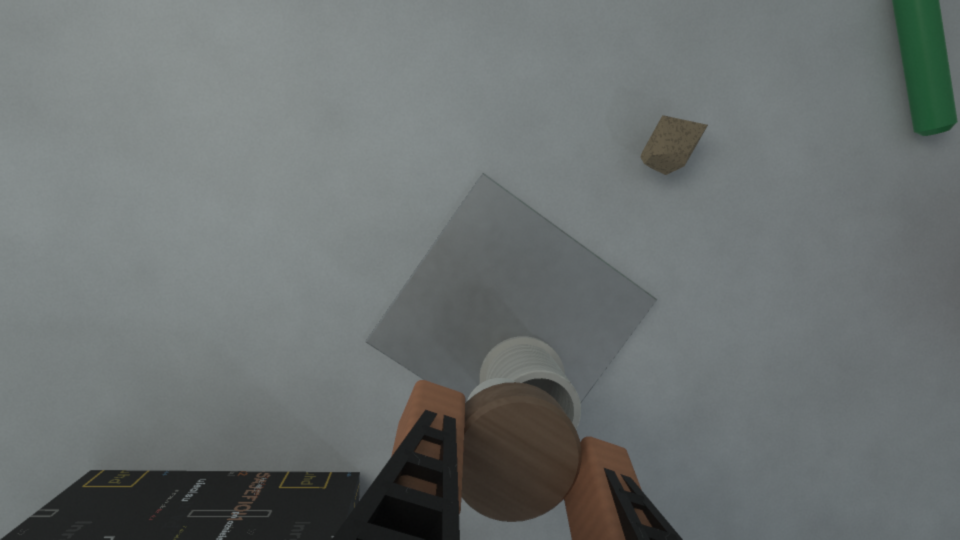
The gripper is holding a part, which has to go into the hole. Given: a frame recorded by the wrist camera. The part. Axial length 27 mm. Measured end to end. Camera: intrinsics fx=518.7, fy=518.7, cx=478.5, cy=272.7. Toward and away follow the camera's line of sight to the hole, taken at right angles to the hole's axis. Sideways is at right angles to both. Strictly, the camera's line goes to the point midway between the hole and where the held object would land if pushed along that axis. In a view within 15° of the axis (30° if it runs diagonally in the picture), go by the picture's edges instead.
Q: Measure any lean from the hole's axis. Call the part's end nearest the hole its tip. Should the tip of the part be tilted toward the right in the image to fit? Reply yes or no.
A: yes

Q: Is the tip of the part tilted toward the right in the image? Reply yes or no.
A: no

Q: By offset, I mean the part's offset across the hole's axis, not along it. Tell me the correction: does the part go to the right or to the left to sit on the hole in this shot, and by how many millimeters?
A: To the right, 9.5 millimeters

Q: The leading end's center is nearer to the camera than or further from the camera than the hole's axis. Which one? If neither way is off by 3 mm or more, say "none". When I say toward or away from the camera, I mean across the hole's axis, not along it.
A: Nearer

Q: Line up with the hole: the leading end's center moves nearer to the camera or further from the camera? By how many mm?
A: Further, 9.3 mm
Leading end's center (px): (498, 410)
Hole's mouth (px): (538, 413)
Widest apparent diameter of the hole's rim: 72 px
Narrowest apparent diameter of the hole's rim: 68 px
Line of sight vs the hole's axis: 25°
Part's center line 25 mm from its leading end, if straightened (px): (512, 458)
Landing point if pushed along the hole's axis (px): (494, 395)
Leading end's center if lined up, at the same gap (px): (546, 429)
